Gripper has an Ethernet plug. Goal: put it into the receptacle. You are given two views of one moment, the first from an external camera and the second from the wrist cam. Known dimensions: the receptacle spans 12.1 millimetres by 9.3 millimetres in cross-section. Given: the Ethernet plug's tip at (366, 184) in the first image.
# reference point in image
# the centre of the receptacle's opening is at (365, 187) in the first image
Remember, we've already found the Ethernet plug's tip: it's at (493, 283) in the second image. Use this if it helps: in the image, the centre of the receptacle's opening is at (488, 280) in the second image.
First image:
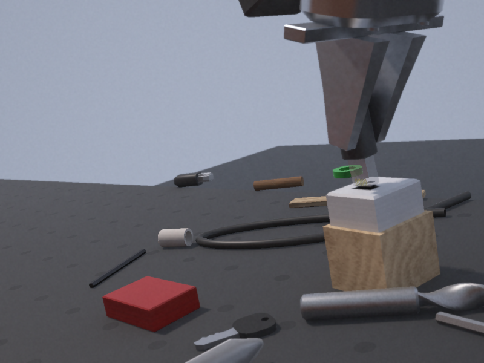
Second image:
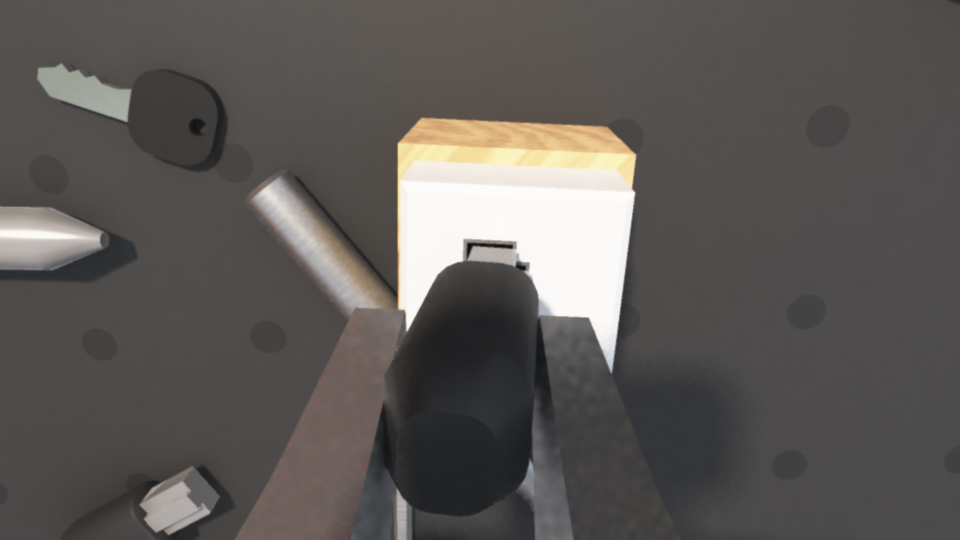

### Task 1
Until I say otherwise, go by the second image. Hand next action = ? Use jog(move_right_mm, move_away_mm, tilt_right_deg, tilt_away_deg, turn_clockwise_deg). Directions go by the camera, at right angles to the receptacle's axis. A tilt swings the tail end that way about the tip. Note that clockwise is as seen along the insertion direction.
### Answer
jog(-0.8, 0.1, 4, 2, 0)
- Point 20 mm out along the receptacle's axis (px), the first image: (360, 148)
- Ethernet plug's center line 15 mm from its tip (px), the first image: (360, 155)
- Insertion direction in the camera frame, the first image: [0.18, 0.97, 0.18]
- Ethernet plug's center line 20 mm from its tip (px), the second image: (479, 336)
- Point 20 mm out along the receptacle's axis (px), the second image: (484, 336)
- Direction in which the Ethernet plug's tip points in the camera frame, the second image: [0.10, -0.31, 0.94]
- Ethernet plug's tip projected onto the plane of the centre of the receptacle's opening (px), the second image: (493, 279)
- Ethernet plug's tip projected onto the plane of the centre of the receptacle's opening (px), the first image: (366, 187)

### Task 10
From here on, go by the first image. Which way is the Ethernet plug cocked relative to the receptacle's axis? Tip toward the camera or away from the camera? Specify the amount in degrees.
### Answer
Away, 2°

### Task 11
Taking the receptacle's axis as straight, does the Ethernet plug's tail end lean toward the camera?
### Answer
Yes
